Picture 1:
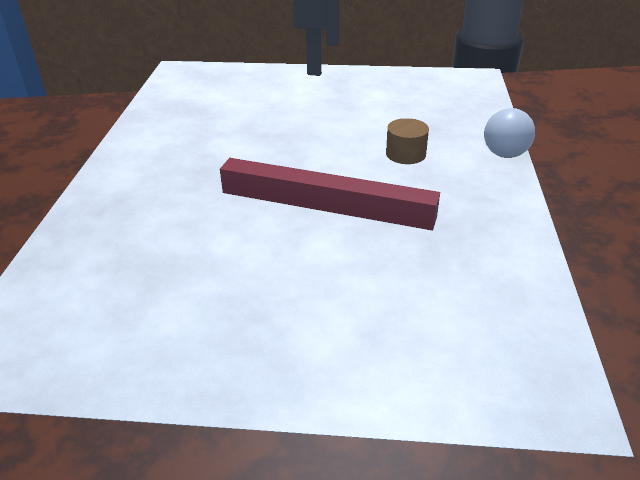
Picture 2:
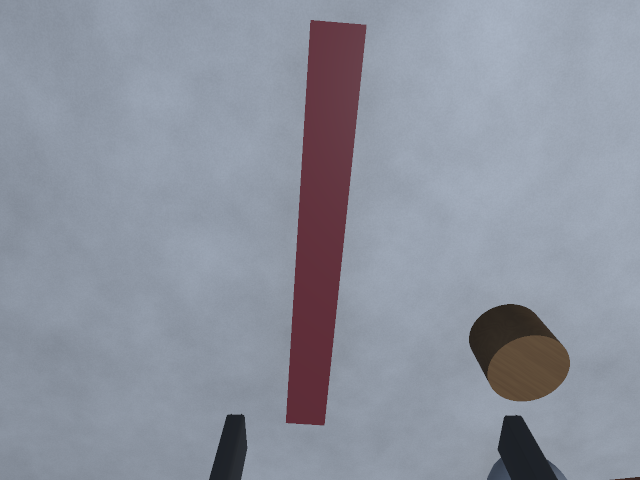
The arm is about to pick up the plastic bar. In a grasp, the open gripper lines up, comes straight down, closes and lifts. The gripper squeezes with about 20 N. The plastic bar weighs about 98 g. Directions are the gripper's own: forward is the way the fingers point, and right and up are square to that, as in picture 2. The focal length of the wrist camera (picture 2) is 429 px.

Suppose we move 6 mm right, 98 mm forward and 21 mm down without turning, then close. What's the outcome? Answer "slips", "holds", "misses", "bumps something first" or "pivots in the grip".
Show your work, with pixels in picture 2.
Open fingertips: (298, 297) and (424, 297)
Their height above the table: 32 mm
Way in: clear.
Between the pads: nothing. They close 6 mm short of it.
Answer: misses
